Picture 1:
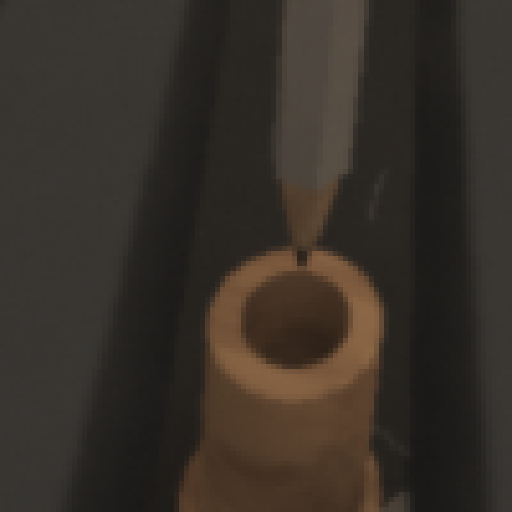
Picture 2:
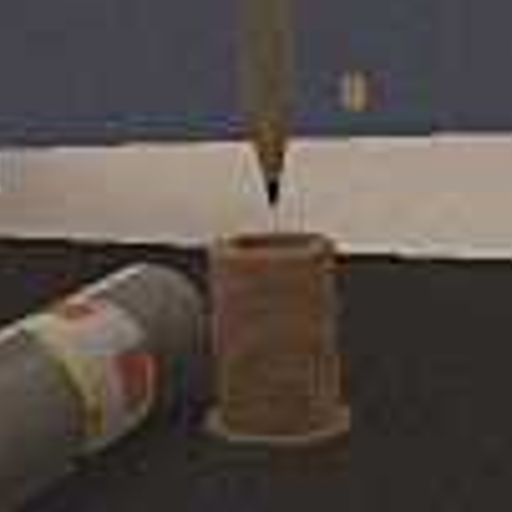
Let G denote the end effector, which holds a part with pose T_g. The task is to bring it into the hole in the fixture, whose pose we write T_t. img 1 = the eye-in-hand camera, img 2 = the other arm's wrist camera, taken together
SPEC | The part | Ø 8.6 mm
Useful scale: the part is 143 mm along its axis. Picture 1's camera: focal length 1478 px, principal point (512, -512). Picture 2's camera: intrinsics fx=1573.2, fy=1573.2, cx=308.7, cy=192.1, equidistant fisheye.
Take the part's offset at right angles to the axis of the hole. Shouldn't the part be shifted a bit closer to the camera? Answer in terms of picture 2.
No
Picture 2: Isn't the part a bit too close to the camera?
Yes
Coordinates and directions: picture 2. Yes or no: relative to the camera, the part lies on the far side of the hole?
No
